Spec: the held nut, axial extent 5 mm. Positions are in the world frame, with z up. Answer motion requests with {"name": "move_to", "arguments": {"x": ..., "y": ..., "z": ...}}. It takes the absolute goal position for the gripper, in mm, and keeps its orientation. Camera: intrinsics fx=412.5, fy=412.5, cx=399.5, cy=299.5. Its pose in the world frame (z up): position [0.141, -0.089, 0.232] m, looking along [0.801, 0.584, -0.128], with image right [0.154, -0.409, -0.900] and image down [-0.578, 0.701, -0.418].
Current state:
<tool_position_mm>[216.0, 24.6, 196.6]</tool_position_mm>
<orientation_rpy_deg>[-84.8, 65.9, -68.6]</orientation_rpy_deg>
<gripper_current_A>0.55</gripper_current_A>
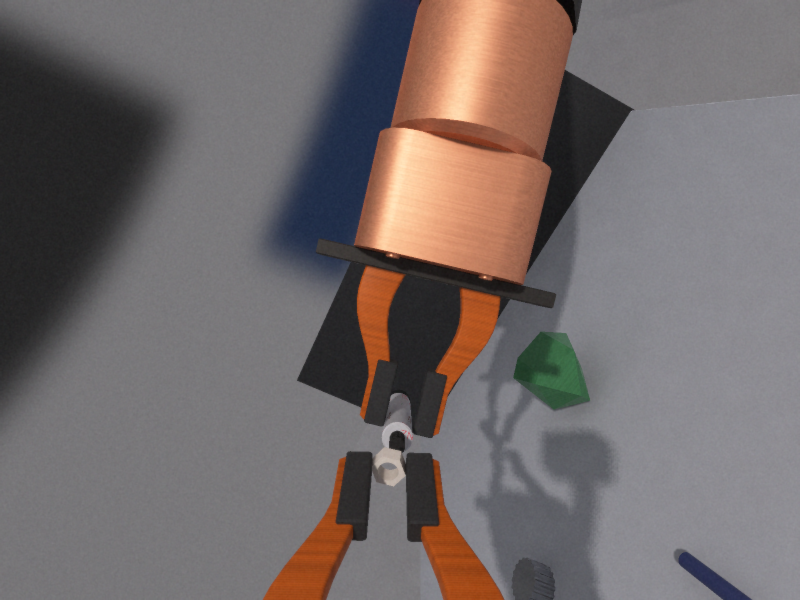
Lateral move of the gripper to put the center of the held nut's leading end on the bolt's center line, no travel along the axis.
{"name": "move_to", "arguments": {"x": 216.4, "y": 23.7, "z": 194.7}}
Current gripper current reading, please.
0.55 A
